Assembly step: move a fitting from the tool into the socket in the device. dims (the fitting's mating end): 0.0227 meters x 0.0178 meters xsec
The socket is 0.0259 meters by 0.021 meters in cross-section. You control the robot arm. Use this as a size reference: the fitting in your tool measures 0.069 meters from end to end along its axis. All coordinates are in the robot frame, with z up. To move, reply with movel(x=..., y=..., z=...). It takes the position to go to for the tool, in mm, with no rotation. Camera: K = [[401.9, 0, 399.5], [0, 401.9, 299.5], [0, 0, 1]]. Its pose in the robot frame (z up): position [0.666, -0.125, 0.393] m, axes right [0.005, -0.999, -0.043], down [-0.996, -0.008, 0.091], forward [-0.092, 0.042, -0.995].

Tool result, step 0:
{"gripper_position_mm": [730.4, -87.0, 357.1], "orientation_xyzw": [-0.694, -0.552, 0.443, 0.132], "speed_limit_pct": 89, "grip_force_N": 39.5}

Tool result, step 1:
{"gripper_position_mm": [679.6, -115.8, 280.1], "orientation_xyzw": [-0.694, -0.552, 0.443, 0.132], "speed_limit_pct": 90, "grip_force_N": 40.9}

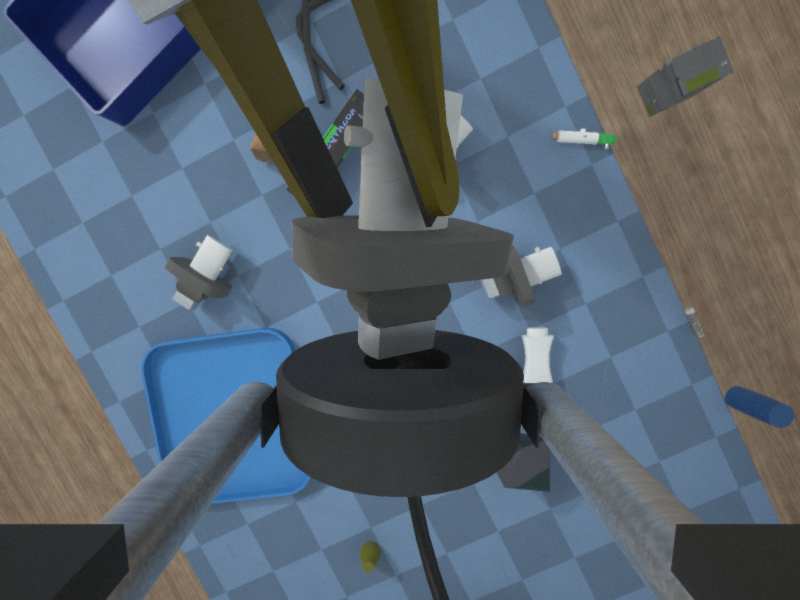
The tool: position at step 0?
[730.4, -87.0, 357.1]
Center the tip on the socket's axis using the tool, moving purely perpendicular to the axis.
movel(x=679.4, y=-119.5, z=282.3)
